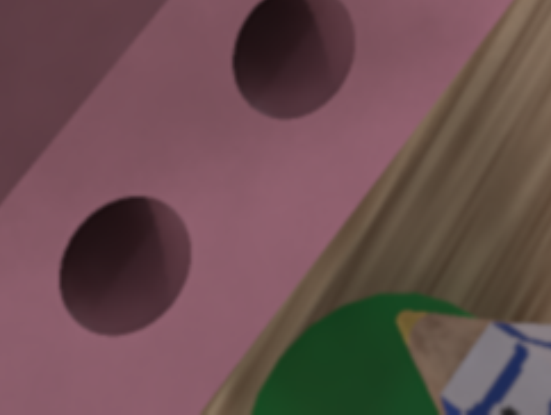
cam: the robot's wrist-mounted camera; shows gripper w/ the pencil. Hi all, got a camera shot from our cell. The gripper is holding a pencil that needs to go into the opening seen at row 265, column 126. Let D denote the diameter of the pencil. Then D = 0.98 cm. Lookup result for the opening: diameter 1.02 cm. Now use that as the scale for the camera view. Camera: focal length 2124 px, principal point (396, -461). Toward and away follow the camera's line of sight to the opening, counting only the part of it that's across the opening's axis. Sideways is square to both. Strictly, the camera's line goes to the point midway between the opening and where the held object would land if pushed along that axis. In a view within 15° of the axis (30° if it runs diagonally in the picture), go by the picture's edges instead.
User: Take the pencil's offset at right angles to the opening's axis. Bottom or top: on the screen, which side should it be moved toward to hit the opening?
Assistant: bottom
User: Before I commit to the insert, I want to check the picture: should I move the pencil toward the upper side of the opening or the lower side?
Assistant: Move it toward the lower side in the picture.
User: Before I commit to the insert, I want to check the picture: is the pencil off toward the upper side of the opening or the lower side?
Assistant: It's off toward the upper side in the picture.
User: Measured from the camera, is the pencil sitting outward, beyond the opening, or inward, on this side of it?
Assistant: Outward
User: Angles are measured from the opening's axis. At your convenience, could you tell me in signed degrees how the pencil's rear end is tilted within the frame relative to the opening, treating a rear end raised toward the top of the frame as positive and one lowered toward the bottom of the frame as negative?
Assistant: +2°
